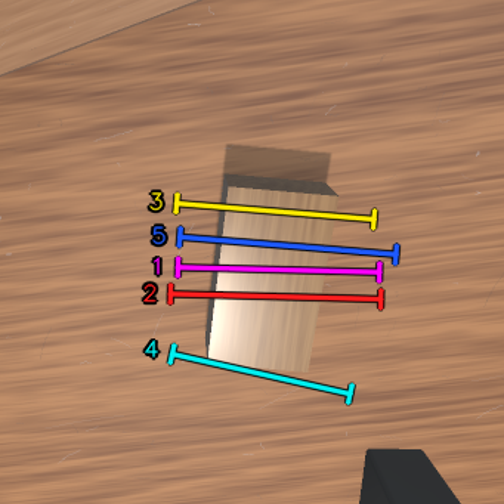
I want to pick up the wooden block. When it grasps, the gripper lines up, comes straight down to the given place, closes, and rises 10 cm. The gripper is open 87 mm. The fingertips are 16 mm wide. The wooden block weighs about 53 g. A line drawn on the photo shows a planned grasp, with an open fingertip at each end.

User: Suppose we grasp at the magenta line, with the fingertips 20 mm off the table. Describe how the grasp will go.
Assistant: It's held firmly, and lifts cleanly.
